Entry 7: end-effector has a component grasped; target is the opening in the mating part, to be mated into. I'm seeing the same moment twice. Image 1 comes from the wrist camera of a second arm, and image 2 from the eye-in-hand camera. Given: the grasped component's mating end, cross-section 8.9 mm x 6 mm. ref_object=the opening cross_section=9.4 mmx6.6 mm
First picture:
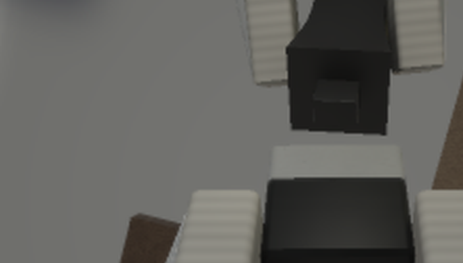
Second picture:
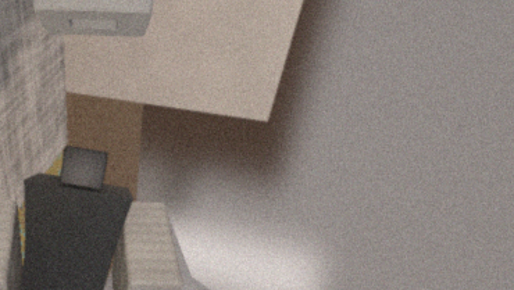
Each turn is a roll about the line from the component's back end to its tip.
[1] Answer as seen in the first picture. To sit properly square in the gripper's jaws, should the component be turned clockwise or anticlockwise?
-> anticlockwise
